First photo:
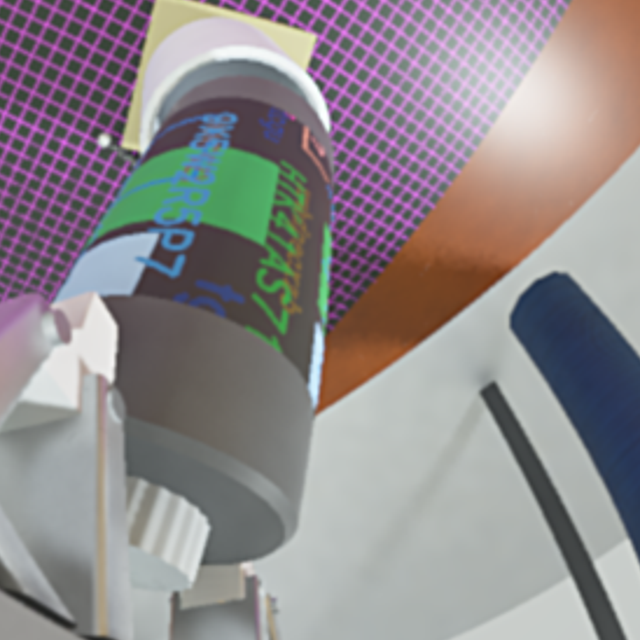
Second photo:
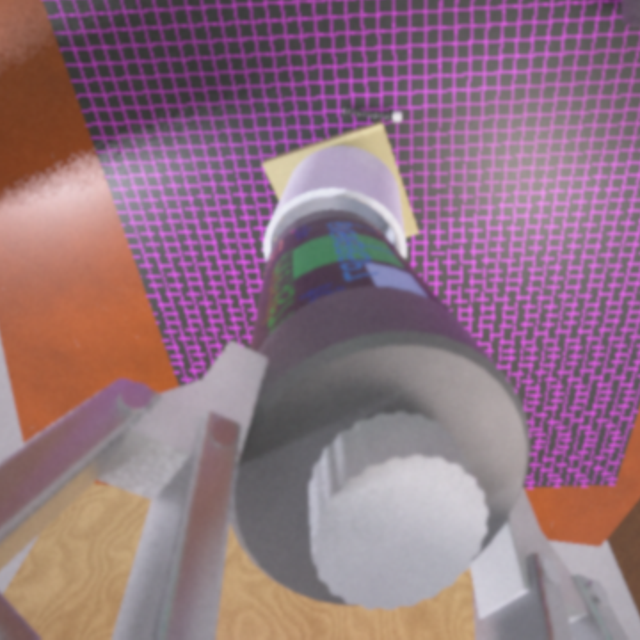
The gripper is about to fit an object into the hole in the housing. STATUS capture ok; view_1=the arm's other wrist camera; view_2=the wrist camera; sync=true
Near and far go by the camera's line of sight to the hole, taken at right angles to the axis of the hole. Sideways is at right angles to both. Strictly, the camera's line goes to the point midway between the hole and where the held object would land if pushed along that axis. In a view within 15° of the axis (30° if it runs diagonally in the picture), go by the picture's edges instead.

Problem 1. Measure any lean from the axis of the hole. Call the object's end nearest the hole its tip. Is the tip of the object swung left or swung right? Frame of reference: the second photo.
It's swung left.
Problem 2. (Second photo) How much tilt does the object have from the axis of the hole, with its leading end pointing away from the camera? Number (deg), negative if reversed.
17
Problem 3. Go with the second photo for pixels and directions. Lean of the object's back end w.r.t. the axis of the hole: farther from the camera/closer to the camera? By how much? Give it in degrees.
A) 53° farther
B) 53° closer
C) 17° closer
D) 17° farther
C
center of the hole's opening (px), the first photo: (236, 141)
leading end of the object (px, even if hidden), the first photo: (245, 155)
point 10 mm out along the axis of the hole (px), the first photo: (240, 151)
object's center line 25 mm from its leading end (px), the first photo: (234, 192)
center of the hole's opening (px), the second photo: (335, 253)
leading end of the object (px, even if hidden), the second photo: (331, 271)
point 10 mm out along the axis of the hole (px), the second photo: (333, 263)
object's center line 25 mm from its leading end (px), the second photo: (336, 289)
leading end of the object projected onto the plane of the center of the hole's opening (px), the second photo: (334, 255)
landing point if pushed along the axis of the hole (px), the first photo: (239, 140)
